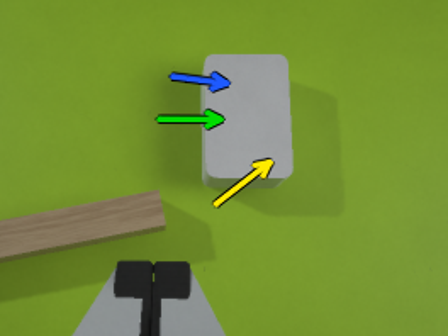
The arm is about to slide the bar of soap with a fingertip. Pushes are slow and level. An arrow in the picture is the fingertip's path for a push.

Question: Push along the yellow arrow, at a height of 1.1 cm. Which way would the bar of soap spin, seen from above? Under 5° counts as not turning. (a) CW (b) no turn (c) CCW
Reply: c

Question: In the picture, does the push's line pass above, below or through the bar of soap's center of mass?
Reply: Below it

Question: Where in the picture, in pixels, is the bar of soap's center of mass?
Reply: [244, 122]

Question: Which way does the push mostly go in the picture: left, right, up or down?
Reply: right

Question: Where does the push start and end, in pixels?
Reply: From [216, 203] to [269, 162]
